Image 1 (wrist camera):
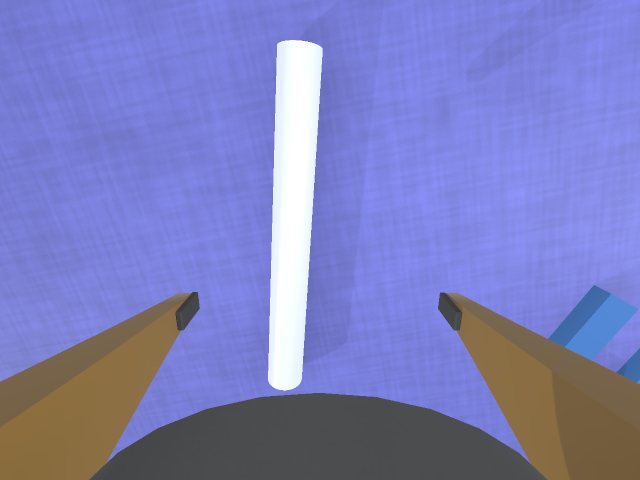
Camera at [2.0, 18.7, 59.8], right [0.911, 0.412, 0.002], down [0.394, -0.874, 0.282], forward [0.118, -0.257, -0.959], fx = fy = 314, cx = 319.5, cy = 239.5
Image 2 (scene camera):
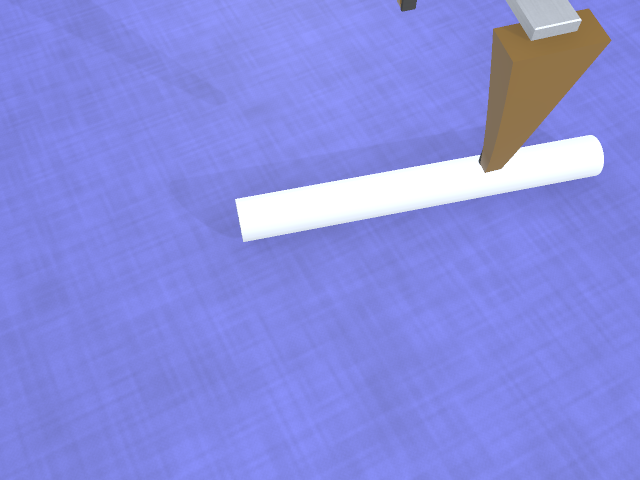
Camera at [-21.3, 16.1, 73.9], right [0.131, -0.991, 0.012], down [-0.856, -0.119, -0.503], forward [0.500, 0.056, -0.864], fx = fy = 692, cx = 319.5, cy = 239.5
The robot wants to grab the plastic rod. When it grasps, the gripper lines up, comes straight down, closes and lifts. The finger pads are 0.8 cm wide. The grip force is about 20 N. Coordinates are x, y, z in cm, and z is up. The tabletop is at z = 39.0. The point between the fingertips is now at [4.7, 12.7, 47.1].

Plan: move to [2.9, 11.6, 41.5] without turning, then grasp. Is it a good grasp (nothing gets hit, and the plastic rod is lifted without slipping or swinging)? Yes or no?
No

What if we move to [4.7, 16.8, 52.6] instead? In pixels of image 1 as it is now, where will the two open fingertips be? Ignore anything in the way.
[169, 264] and [606, 265]

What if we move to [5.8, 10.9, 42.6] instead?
[236, 296] and [413, 296]
